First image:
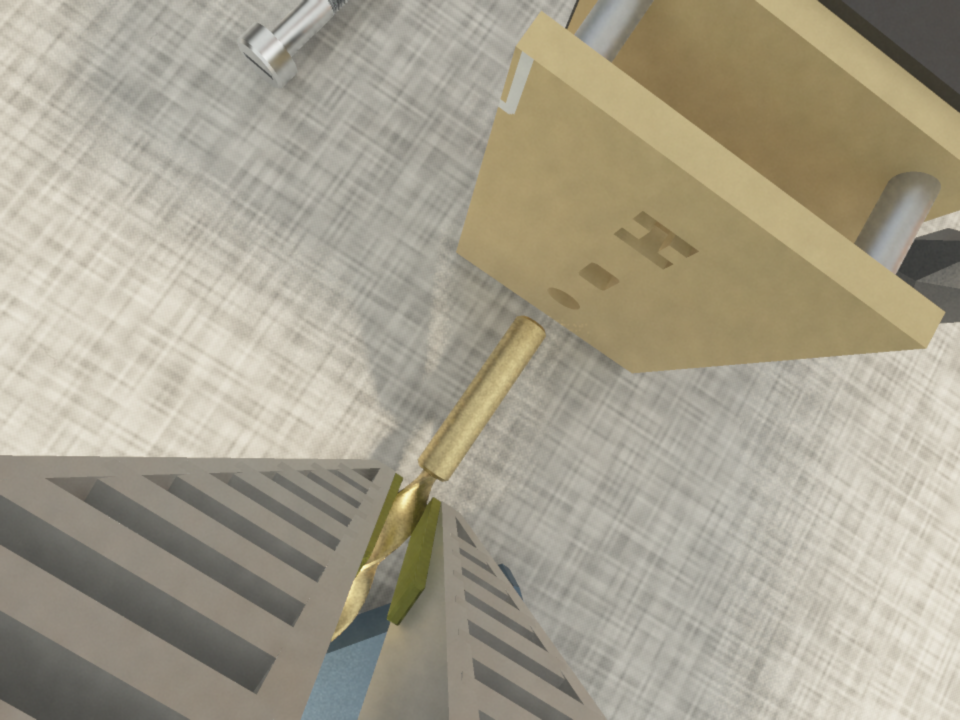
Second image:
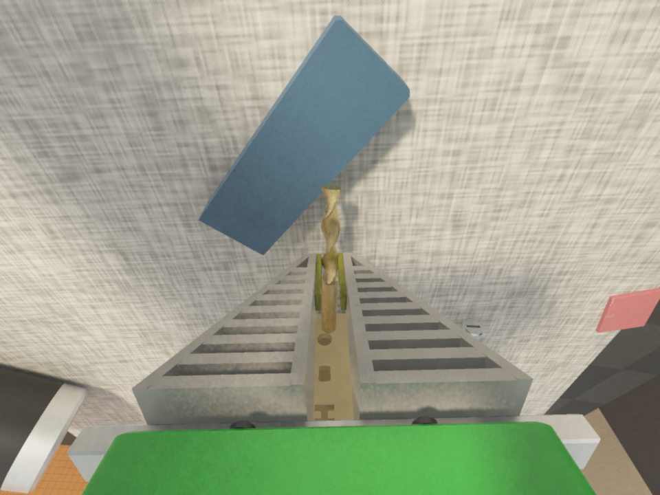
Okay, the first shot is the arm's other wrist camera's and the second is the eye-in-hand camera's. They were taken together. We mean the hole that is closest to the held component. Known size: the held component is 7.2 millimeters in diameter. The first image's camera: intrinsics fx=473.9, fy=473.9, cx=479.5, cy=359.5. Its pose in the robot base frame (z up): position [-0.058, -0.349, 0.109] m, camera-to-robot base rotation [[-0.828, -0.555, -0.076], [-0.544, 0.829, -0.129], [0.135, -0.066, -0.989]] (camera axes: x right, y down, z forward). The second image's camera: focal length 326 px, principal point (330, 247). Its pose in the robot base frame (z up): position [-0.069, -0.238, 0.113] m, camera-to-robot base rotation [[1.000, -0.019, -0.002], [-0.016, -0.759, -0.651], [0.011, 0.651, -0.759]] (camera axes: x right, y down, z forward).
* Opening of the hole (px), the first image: (563, 298)
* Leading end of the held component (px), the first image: (533, 324)
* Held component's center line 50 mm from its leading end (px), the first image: (387, 536)
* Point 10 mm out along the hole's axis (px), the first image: (537, 339)
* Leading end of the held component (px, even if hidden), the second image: (328, 327)
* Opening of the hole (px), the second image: (324, 339)
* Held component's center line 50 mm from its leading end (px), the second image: (329, 253)
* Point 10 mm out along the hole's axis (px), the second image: (324, 327)
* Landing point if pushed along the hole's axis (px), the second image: (329, 336)
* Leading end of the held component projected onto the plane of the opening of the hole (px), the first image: (552, 293)
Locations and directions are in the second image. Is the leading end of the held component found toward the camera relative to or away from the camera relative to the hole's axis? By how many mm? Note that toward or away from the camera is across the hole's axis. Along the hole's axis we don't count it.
Away, 1.3 mm
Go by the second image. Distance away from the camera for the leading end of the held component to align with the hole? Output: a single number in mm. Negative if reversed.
-1.3
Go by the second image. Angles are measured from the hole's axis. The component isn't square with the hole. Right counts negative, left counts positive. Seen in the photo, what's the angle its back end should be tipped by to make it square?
2°
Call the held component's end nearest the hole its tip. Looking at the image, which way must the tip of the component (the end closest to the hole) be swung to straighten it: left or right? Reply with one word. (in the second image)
right
